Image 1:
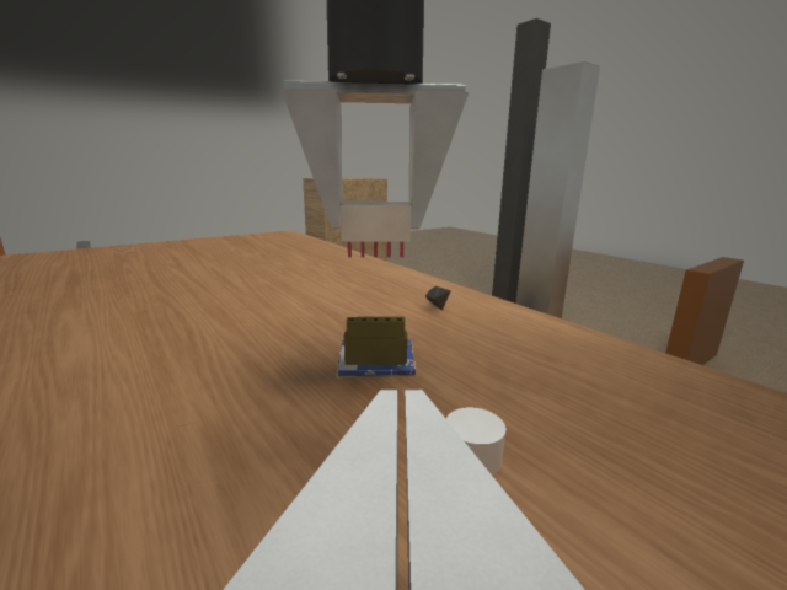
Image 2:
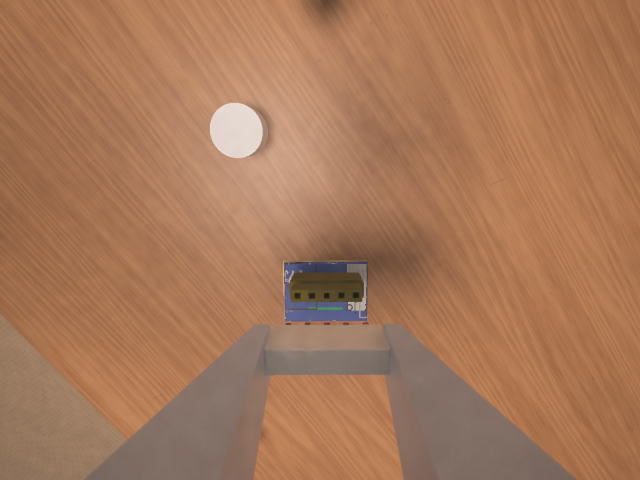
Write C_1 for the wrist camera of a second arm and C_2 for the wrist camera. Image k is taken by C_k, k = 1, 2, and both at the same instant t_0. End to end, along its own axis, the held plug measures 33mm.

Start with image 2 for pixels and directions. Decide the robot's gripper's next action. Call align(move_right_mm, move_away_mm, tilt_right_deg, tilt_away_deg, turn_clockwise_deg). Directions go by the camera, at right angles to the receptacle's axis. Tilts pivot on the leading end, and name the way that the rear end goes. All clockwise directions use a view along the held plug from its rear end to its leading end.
align(0.0, 0.0, 0, 0, 0)
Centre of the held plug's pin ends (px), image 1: [375, 256]
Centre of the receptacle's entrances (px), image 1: [375, 319]
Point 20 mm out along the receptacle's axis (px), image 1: [375, 292]
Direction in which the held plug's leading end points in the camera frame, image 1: [-0.02, 0.90, 0.44]
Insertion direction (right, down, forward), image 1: [-0.02, 0.90, 0.44]
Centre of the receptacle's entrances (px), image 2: [326, 295]
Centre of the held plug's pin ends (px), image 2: [326, 325]
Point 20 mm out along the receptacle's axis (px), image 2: [326, 307]
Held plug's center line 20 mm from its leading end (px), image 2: [327, 345]
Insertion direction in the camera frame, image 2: [0.02, -0.12, 0.99]
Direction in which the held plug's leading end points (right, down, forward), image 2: [0.02, -0.12, 0.99]
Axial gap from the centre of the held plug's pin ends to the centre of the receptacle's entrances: 44.5 mm
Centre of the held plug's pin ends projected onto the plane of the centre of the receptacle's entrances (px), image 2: [326, 295]
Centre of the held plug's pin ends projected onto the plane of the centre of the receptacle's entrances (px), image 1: [375, 319]

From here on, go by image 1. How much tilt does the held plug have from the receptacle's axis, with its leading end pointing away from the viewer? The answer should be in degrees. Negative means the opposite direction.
0
